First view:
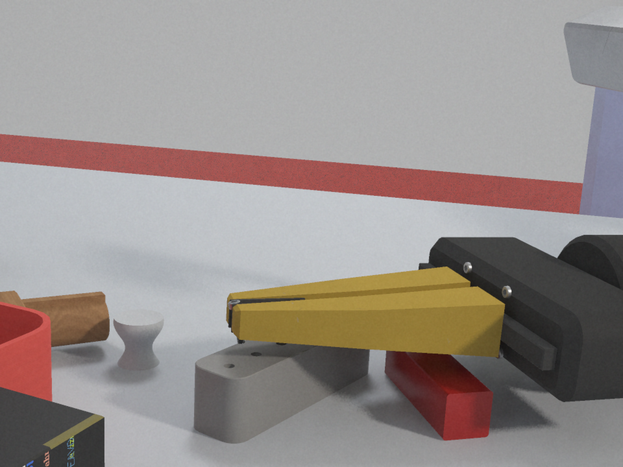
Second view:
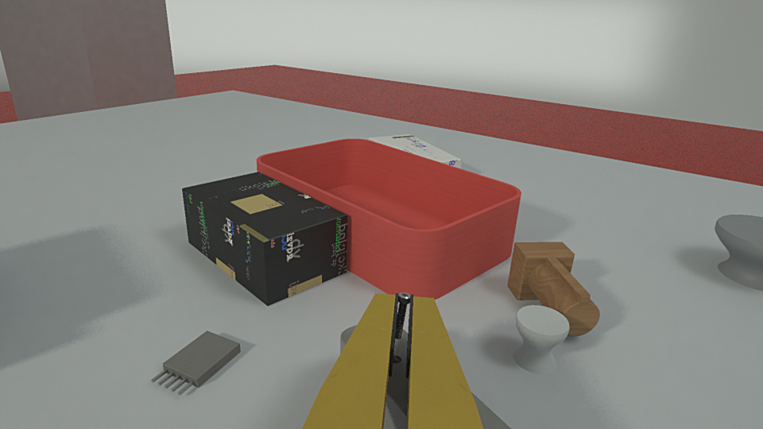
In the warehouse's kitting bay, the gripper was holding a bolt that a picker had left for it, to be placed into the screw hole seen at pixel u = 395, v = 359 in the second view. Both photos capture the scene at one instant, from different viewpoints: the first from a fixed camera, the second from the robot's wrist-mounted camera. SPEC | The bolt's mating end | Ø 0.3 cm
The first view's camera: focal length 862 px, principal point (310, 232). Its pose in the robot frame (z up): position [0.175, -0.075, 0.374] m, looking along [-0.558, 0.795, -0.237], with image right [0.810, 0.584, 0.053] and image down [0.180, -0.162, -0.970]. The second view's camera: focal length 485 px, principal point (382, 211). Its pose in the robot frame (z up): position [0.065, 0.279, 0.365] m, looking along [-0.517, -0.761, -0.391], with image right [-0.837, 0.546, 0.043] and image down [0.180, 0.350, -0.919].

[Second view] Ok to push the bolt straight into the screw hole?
Not yet. Swing the bolt's back end 6° to the left and 10° toward the viewer, pivoting on its bottom. Shift the bolt 6.0 mm toward the viewer. Then push it straight in.
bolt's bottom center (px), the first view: (241, 342)
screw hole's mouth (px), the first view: (256, 354)
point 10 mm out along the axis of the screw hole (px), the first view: (257, 329)
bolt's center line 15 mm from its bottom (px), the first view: (234, 305)
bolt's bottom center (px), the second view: (397, 337)
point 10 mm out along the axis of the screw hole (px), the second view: (397, 336)
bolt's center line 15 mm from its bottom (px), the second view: (404, 299)
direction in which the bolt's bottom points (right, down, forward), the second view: [-0.15, 0.96, 0.22]
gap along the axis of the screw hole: 4.9 mm
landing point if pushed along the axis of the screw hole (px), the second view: (396, 348)
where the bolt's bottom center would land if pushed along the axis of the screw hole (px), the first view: (240, 355)
